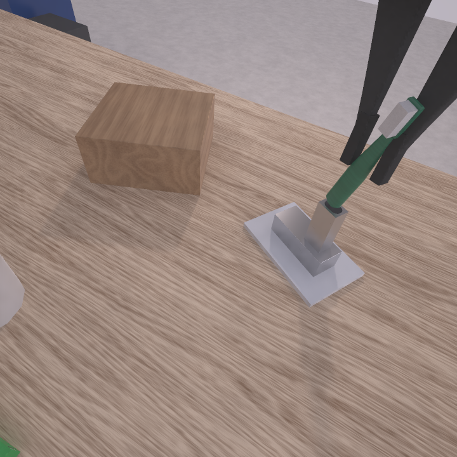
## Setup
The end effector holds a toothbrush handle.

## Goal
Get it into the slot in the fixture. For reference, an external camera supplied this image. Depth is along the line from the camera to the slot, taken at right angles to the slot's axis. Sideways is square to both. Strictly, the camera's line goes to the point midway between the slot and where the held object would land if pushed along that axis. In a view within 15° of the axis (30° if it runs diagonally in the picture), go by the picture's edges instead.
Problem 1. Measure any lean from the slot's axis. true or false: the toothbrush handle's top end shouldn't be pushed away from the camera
false
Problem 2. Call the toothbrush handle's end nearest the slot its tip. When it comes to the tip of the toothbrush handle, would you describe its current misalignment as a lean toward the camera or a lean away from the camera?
Away
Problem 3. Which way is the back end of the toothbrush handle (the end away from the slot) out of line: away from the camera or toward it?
Toward it
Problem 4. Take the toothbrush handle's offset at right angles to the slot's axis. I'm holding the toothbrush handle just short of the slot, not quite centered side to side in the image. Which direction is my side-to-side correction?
Rightward.
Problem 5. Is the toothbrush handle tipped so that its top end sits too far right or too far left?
right
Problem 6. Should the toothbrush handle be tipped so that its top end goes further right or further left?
left
